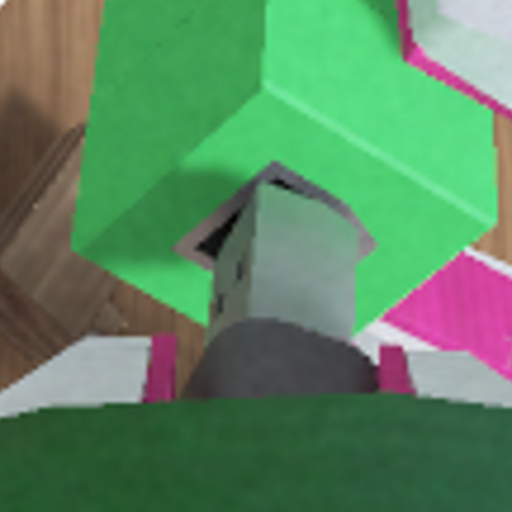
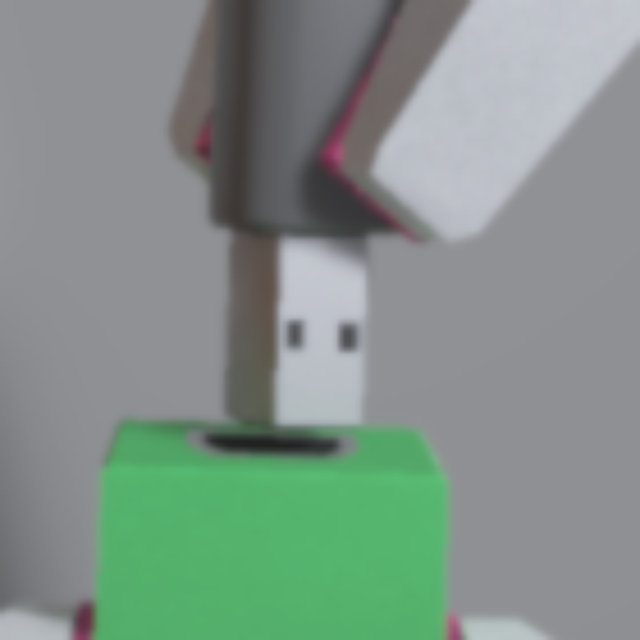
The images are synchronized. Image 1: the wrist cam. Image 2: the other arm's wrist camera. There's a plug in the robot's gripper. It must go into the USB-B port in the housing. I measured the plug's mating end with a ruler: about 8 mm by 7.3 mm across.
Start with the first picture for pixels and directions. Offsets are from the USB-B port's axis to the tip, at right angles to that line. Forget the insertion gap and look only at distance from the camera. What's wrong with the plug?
Too close to the camera.

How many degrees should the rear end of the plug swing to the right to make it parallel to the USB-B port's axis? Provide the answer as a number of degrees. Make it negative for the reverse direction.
+2

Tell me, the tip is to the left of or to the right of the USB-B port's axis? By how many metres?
Right, 0.0004 m

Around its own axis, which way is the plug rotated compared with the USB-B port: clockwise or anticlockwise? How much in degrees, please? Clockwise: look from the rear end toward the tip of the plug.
Anticlockwise, 17°

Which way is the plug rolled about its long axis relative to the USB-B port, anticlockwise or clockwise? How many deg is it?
Anticlockwise, 17°
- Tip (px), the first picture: (289, 236)
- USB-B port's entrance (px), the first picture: (282, 240)
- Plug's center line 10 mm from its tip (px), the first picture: (280, 360)
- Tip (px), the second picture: (300, 422)
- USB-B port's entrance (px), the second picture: (272, 445)
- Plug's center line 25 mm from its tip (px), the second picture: (312, 28)
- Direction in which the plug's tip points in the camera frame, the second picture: [-0.04, 0.99, -0.13]
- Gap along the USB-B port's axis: 0.0013 m
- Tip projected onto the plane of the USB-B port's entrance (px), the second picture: (299, 444)
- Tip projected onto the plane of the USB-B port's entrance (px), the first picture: (289, 221)

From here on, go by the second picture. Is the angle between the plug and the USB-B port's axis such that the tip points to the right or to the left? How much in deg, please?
0°
